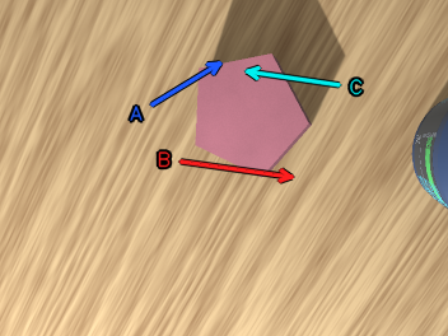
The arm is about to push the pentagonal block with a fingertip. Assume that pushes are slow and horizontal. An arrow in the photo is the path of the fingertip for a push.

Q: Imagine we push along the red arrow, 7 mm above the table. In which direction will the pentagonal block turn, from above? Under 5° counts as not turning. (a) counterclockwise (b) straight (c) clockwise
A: a
